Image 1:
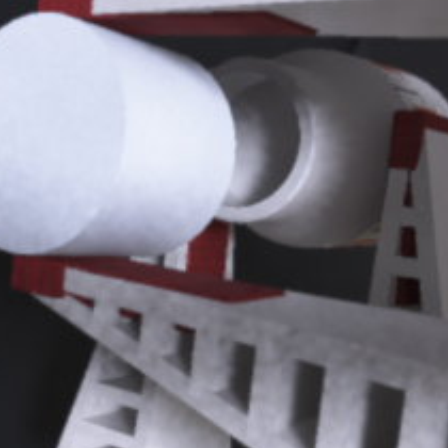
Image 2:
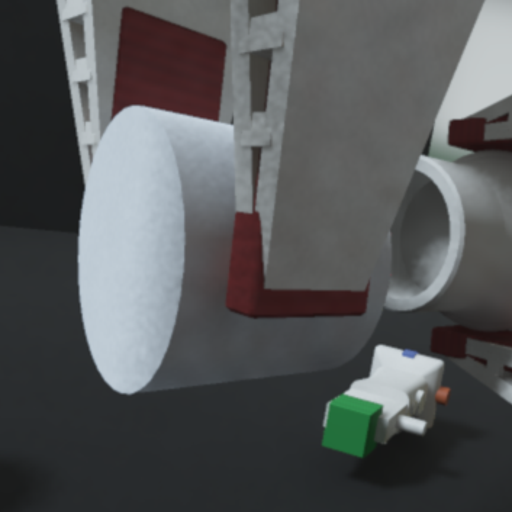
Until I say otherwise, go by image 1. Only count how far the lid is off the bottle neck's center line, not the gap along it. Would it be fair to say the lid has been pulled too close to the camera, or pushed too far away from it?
pushed
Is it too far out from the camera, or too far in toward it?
Too far out from the camera, 4 mm.
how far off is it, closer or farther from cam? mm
farther, 4 mm
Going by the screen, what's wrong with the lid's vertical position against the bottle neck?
It's low
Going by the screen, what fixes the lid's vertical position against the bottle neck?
Bring it higher
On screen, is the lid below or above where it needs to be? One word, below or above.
below
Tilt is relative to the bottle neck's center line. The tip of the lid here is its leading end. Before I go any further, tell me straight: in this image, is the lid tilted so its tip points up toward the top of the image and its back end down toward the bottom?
No
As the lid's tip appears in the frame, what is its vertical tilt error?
Tip tilted down
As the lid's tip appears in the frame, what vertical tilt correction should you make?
Tip tilted up
